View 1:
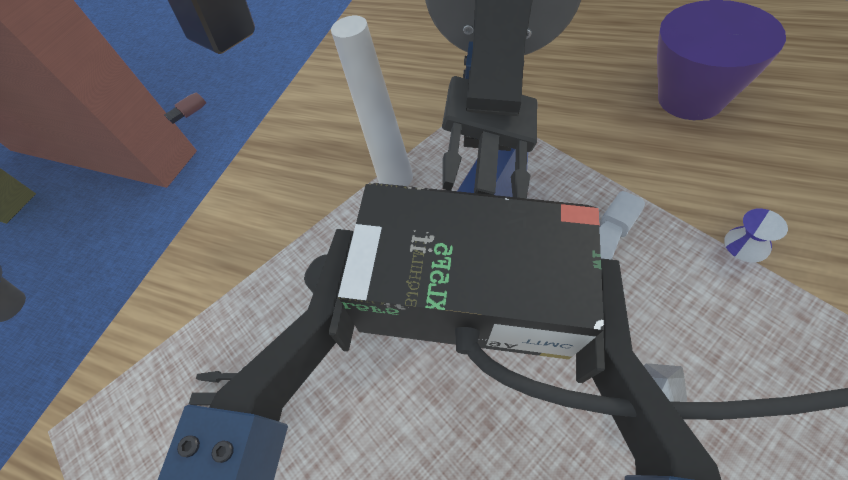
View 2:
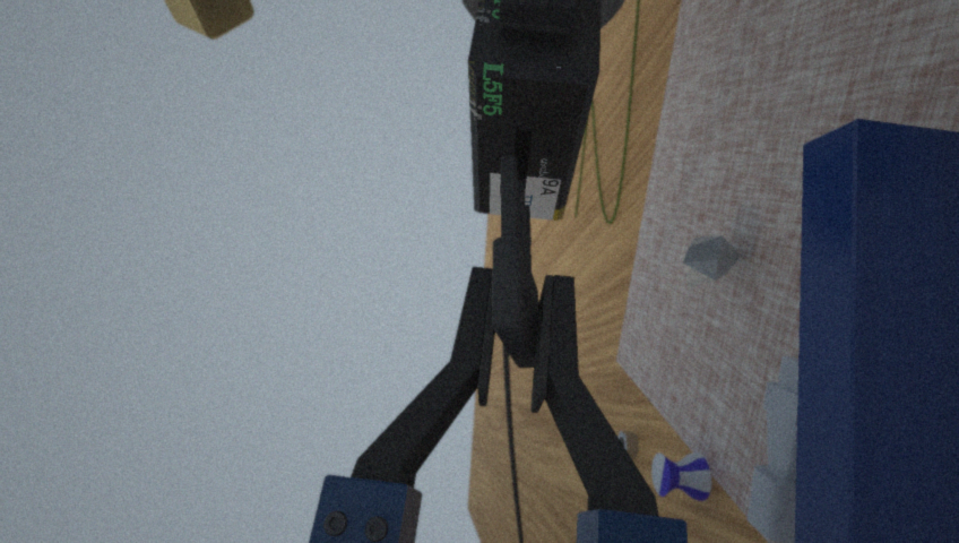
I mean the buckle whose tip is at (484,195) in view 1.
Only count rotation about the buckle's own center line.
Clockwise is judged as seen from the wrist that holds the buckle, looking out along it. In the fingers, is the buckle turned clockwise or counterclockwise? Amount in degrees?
13° counterclockwise
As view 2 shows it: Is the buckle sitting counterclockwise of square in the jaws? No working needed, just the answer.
Yes
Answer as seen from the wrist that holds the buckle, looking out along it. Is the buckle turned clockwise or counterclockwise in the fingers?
Counterclockwise
